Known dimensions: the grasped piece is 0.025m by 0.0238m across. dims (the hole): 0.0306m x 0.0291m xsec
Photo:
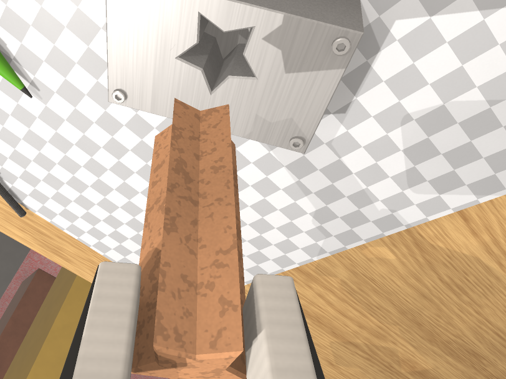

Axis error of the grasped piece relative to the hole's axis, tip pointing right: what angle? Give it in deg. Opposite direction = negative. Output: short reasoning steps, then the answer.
Tip at (197, 128)
50 mm back along its center line: (193, 274)
If it were straight, that would be at (148, 265)
The difference has a component of 45.6 px right
At about 4.49 px/mm, that's 45.6 / 4.49 = 10.2 mm
Its tail end leans asin(10.2 / 50) = 12° that way, so its tip points left
Answer: -12

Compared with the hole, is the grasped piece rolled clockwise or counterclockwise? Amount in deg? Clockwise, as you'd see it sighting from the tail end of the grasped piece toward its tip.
1° counterclockwise

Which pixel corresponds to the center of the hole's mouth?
(219, 56)

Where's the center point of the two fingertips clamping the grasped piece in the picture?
(193, 291)

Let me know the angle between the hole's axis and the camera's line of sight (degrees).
29

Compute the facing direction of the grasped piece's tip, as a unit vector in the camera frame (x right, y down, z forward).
[0.02, -0.78, 0.63]

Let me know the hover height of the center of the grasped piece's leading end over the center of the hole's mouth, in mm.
44.3

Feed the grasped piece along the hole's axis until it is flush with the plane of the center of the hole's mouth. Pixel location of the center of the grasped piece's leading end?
(222, 57)
